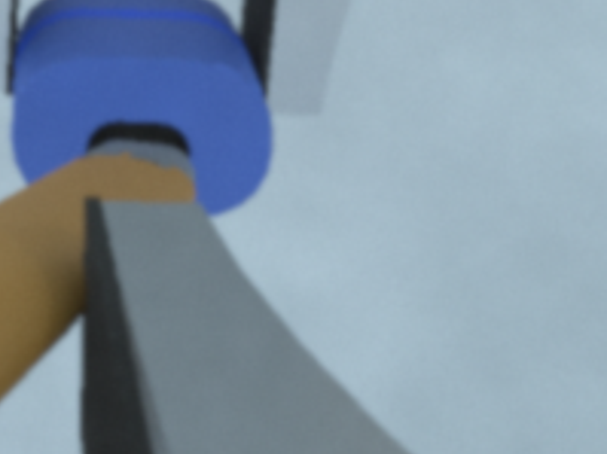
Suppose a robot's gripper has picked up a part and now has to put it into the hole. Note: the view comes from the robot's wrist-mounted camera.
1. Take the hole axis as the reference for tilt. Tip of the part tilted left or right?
Right

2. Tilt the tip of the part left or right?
Left

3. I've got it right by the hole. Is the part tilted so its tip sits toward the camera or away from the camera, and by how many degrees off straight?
Tip away from the camera, 18°

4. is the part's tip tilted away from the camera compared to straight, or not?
yes

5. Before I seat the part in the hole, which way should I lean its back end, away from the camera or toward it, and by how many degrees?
Away from the camera, by 18 degrees.

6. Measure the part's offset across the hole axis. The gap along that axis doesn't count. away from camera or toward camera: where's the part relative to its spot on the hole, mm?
toward camera, 4 mm
